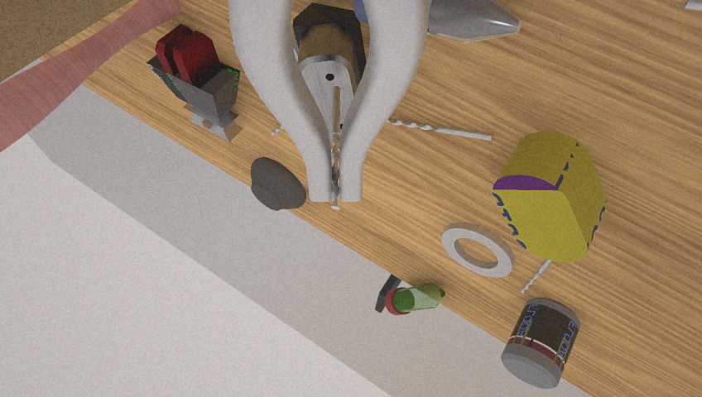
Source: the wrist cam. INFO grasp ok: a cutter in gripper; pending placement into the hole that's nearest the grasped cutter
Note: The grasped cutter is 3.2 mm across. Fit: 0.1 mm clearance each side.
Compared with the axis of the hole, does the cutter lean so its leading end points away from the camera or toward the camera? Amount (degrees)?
Toward, 2 degrees

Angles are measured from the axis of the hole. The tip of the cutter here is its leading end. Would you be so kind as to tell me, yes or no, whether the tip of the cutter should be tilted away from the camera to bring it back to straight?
Yes

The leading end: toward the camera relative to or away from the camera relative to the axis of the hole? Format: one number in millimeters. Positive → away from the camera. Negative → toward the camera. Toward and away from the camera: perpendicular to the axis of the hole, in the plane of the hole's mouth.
0

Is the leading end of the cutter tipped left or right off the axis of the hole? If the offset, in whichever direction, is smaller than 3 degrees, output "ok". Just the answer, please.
ok
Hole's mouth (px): (330, 77)
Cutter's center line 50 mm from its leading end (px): (335, 188)
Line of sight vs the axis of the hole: 37 degrees
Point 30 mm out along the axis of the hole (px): (327, 128)
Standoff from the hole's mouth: 7 mm
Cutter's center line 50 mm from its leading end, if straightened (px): (333, 185)
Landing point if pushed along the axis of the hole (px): (336, 78)
